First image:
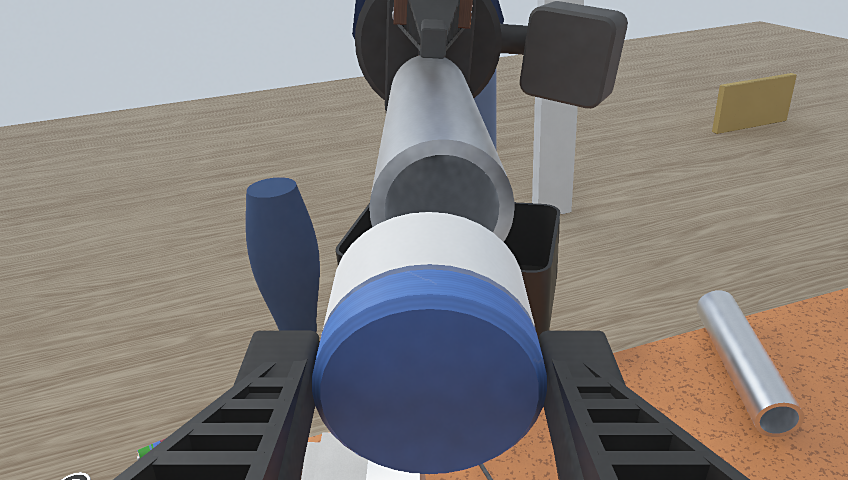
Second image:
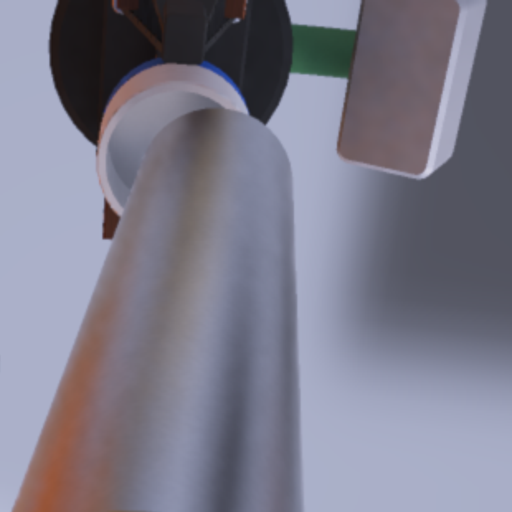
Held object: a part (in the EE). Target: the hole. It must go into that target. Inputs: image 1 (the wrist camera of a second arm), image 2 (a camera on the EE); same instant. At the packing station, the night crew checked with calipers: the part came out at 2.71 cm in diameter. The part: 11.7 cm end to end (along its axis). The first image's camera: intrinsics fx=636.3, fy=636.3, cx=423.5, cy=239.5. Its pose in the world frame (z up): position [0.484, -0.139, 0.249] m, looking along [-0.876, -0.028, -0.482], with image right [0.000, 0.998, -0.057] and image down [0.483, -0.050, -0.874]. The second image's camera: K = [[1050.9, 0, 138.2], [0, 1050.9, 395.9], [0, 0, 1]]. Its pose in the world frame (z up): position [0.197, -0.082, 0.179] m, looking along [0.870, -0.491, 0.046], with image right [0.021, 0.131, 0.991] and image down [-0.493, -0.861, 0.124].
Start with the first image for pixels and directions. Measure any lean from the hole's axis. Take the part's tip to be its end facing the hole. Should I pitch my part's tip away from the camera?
Yes.
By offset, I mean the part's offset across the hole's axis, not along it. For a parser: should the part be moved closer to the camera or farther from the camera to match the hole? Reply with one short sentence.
It should be moved farther from the camera.
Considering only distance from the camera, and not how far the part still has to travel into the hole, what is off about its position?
It is too close to the camera
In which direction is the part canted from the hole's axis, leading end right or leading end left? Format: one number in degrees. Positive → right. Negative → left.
+1
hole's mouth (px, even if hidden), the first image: (428, 296)
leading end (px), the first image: (442, 210)
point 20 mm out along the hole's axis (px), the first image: (427, 237)
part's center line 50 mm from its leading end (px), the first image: (434, 141)
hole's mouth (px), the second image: (177, 164)
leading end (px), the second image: (215, 185)
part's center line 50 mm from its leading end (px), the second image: (195, 304)
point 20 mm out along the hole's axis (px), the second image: (179, 198)
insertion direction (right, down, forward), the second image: [0.02, -0.49, 0.87]
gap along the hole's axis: 19 mm
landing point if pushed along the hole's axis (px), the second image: (210, 153)
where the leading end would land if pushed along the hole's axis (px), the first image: (445, 264)
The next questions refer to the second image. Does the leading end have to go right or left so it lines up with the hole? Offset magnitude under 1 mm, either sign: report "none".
left
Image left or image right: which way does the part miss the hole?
Image right
